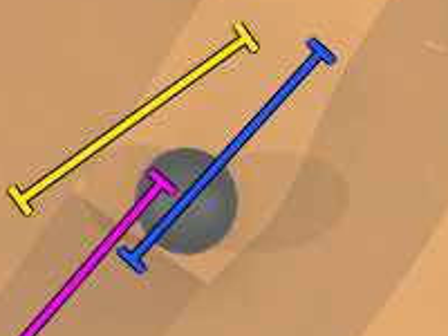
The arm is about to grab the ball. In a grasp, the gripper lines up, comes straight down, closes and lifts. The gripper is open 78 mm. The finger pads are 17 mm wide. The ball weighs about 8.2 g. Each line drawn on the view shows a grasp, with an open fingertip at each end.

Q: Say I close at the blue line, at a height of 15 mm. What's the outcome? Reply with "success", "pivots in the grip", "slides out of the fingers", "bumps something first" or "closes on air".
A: success
